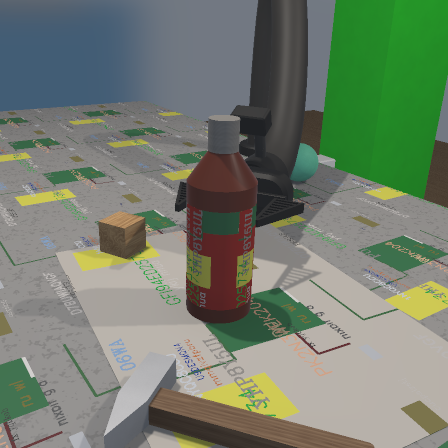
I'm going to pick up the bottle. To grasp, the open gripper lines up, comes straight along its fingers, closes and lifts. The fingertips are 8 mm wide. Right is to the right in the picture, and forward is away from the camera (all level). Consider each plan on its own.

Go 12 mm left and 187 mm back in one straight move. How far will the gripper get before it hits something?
About 27 mm

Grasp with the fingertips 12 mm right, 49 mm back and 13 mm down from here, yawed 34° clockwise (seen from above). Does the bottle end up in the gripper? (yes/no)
yes

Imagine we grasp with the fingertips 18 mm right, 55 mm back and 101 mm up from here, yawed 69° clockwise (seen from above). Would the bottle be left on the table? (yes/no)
yes

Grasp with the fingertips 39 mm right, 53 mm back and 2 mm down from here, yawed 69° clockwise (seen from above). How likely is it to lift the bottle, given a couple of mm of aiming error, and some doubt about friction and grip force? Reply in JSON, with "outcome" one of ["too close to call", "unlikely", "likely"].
{"outcome": "unlikely"}

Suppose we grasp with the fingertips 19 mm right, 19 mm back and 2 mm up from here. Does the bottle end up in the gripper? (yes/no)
no

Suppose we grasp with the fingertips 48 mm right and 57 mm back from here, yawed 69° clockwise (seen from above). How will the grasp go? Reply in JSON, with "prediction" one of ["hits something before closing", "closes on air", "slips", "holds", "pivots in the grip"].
{"prediction": "closes on air"}

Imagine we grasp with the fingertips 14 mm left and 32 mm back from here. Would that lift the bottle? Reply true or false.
false

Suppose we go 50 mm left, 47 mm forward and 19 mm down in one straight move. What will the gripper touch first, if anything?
Nothing
